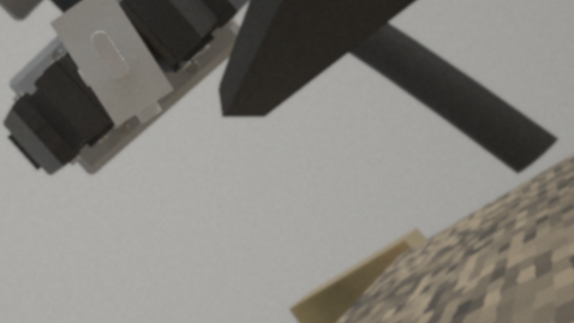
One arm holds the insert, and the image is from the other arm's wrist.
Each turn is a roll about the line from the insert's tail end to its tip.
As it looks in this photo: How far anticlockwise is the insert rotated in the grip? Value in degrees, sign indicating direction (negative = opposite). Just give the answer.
-9
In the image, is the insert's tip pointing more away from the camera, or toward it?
Toward
